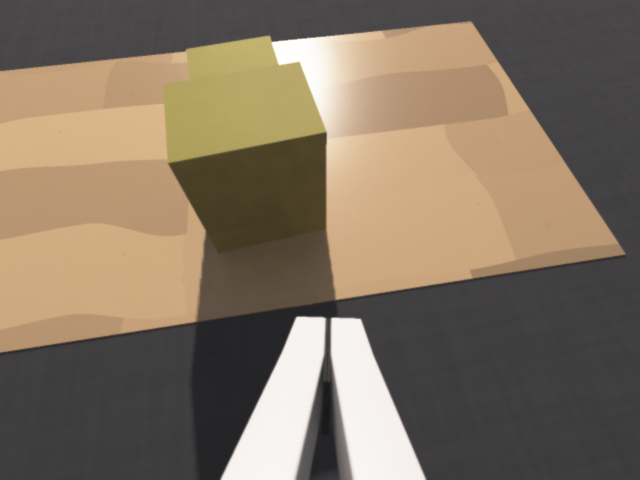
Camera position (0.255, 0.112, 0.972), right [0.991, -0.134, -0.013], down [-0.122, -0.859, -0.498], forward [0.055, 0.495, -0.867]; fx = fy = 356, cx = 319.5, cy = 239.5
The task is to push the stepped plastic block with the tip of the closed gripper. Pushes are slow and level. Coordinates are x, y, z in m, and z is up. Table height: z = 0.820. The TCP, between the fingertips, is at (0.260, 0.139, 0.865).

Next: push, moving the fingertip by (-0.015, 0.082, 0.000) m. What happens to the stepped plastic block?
It slides along with almost no turn.

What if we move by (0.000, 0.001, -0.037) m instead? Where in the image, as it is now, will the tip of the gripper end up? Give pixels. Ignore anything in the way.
(327, 363)

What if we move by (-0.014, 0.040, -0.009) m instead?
(274, 245)

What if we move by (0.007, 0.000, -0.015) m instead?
(347, 349)

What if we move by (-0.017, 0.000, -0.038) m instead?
(283, 372)

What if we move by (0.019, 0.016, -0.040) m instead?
(365, 321)
